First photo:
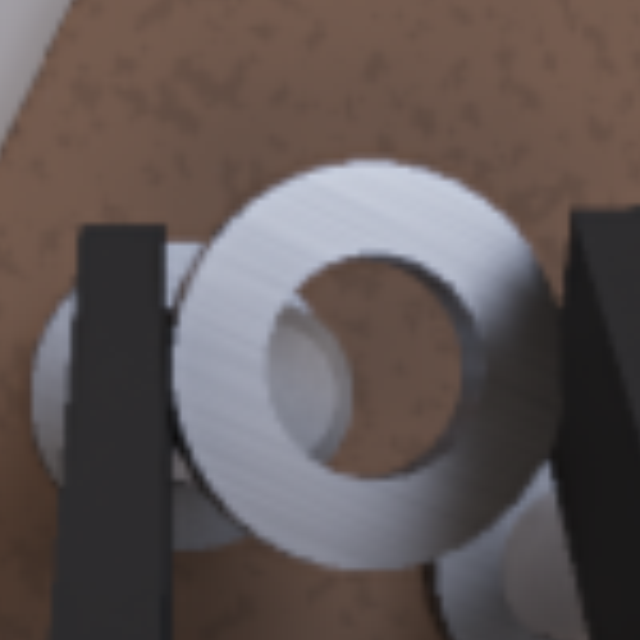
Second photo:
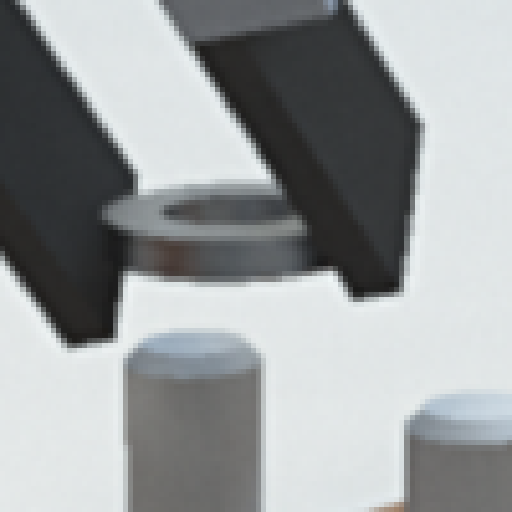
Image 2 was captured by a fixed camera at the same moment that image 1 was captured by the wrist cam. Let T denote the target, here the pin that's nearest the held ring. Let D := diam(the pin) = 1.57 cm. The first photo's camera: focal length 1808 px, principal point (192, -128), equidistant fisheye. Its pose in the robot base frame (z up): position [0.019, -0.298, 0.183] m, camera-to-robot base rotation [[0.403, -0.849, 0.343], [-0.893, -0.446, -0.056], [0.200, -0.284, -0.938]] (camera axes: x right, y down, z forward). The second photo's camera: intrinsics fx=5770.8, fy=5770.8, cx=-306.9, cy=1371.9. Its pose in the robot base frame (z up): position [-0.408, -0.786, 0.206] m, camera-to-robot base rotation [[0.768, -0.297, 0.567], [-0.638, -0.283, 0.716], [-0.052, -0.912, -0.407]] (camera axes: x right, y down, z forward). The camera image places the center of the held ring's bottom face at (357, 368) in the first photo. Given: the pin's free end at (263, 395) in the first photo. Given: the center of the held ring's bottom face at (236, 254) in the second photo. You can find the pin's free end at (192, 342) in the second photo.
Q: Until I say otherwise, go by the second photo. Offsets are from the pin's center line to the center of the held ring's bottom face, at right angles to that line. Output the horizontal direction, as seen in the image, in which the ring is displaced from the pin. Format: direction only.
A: right
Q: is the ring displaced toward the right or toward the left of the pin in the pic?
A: toward the right
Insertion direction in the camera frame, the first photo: [-0.20, 0.28, 0.94]
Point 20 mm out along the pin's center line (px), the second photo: (189, 163)
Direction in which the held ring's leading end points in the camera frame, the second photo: [0.05, 0.92, 0.40]
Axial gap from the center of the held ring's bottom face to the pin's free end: 9.7 mm
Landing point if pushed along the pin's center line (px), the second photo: (237, 340)
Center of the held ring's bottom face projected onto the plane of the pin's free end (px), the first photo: (321, 371)
